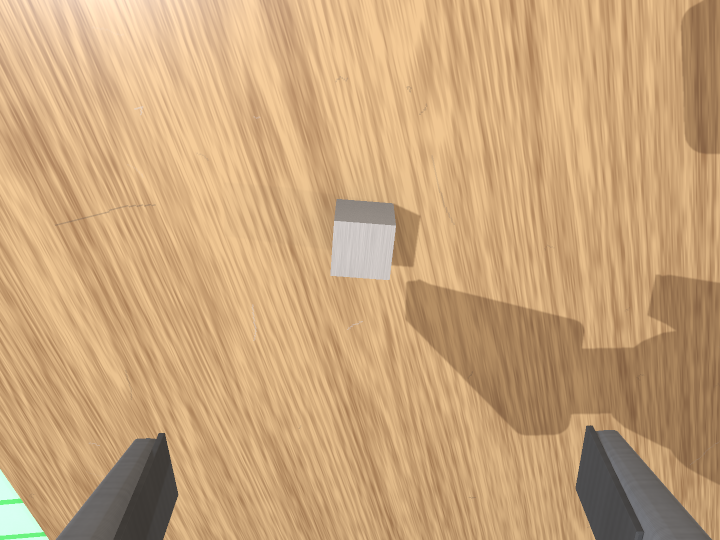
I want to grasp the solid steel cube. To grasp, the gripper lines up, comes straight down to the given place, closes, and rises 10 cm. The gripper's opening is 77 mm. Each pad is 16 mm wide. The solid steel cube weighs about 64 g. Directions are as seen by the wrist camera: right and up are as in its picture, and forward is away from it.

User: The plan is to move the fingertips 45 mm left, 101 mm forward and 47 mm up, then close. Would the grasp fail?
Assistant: Yes

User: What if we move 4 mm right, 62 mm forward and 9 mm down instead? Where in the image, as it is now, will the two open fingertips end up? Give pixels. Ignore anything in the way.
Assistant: (249, 430) and (517, 425)

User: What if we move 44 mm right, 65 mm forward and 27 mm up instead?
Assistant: (388, 302) and (651, 296)
